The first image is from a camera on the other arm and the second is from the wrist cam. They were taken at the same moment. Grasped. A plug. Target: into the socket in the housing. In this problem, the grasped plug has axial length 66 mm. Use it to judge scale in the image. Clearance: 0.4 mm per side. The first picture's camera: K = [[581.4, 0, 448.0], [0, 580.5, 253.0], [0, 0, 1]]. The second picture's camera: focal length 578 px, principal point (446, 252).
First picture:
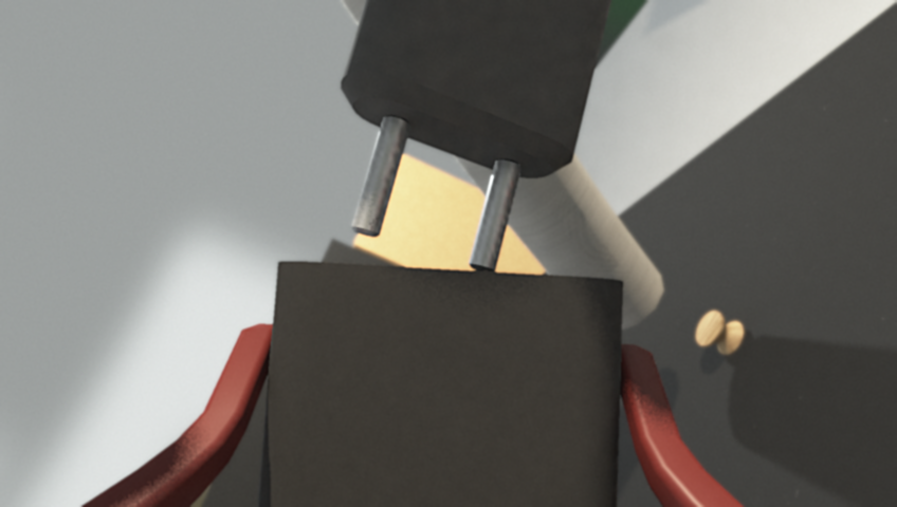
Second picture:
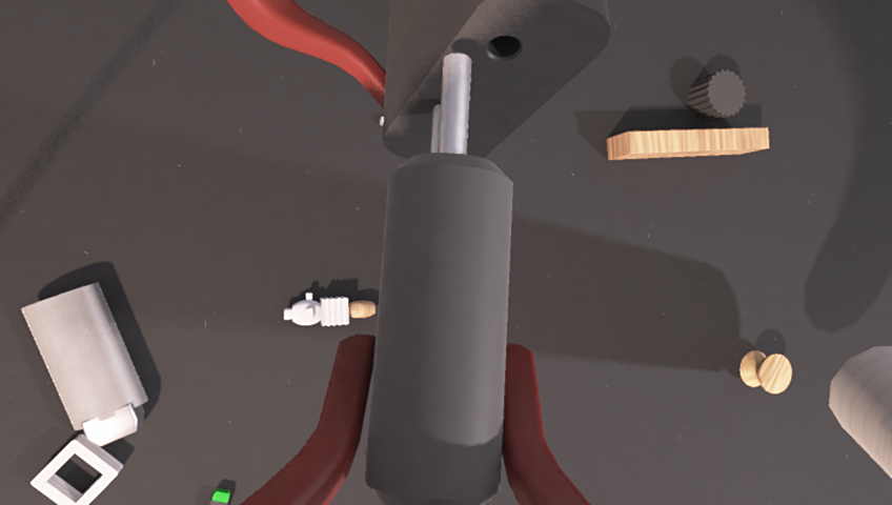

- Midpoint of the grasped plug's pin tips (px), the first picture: (424, 253)
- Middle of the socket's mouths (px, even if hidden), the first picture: (425, 271)
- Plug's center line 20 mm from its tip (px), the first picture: (458, 129)
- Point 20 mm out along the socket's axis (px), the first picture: (433, 147)
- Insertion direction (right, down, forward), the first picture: [-0.06, 0.99, -0.09]
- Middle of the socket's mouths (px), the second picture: (475, 81)
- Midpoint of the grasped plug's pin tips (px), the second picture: (450, 84)
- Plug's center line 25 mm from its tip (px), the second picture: (441, 226)
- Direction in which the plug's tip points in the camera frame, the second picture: [0.06, -0.99, 0.16]
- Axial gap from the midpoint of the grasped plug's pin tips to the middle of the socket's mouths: 2.4 mm
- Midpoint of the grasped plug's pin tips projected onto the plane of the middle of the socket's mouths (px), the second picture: (450, 72)
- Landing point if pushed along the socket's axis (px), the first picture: (424, 269)
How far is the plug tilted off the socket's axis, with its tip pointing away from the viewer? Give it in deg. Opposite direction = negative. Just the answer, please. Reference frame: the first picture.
-2
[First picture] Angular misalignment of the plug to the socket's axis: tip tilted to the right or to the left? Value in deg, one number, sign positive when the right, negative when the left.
-12
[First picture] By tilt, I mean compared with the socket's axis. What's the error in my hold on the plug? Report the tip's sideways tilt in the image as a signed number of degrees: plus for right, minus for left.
-12°
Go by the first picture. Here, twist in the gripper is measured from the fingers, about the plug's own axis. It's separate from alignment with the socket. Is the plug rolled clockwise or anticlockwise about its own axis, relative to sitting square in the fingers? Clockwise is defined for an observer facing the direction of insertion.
Clockwise
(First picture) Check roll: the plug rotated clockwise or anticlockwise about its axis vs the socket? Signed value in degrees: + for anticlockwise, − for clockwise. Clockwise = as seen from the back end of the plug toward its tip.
+20
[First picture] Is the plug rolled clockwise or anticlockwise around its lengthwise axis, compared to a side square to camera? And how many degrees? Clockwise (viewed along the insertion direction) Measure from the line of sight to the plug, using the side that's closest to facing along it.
16° anticlockwise
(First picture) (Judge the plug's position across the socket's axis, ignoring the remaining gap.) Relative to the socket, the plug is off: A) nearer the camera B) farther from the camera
A
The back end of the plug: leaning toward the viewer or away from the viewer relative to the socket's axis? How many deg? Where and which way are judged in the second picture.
11° away
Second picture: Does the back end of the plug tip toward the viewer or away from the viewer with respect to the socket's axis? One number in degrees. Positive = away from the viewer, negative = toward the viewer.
+11
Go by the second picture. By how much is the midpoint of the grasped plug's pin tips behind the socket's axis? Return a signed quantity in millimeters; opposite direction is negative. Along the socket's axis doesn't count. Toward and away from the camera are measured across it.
-2.4
